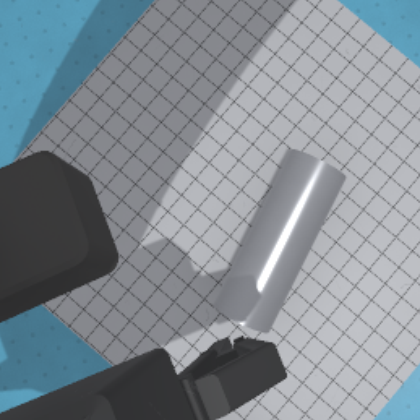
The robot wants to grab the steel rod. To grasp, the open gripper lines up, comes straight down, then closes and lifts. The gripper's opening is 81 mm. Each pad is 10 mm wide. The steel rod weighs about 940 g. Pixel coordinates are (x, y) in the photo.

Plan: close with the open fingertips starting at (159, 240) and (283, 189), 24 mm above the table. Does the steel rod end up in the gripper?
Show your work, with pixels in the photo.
Way in: a finger hits the steel rod at (299, 189).
Answer: No
